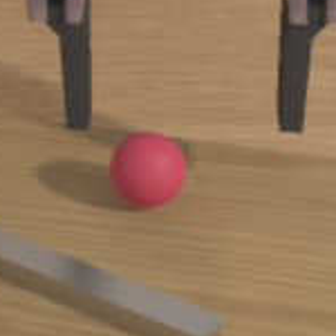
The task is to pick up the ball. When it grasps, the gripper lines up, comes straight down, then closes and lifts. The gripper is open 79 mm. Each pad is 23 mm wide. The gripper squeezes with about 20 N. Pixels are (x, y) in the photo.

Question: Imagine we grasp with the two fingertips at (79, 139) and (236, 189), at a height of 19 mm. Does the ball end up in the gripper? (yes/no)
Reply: yes
